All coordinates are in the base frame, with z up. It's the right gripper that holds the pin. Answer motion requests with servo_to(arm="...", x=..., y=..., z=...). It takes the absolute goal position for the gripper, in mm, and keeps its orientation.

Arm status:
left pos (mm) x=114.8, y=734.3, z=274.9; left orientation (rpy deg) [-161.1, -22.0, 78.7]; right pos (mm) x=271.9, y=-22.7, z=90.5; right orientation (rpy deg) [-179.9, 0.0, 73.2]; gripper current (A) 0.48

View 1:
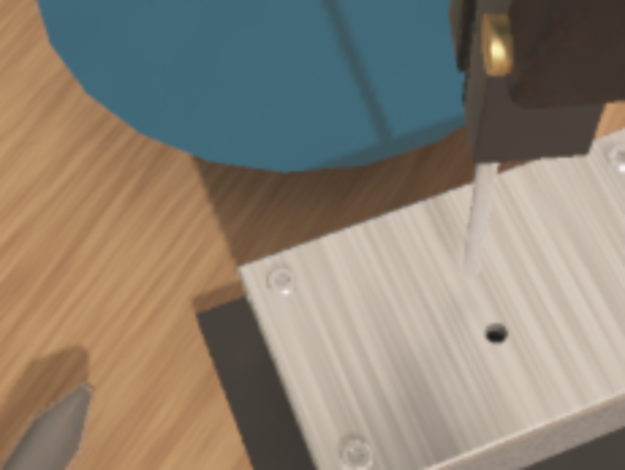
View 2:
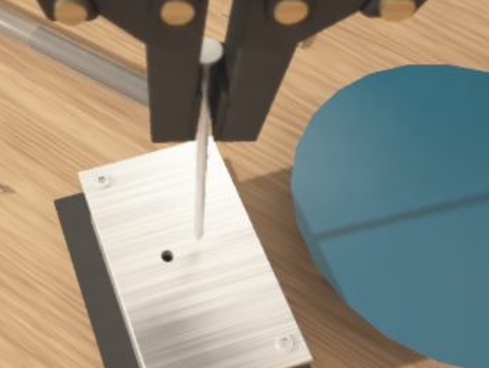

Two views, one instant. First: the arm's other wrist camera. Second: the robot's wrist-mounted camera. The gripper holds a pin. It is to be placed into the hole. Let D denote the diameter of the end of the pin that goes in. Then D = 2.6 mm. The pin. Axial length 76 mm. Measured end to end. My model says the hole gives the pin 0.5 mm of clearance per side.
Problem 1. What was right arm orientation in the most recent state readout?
[-179.9, 0.0, 73.2]

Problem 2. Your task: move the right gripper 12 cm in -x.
servo_to(arm="right", x=151.9, y=-22.7, z=90.5)
